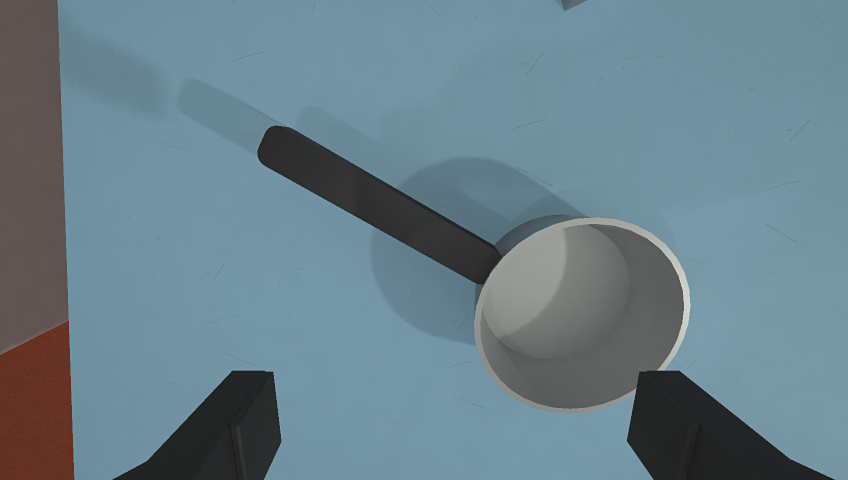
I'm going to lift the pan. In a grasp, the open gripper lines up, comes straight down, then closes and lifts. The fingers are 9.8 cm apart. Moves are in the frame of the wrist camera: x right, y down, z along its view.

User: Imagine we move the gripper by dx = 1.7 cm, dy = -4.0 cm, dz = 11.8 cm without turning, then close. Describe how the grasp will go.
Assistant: It swings in the fingers, since they grip too far from its center of mass.

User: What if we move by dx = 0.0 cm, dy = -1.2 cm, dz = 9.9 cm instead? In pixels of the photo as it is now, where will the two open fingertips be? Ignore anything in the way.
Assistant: (351, 301) and (528, 301)

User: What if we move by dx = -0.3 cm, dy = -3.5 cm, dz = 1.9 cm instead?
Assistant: (292, 272) and (588, 273)

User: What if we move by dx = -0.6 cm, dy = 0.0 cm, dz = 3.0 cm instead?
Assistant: (296, 367) and (567, 367)

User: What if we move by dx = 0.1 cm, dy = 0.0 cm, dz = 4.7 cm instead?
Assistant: (328, 352) and (567, 352)

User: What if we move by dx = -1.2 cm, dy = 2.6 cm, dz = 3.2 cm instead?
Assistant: (281, 437) and (549, 437)

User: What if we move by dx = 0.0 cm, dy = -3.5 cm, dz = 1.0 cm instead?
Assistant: (291, 274) and (612, 275)
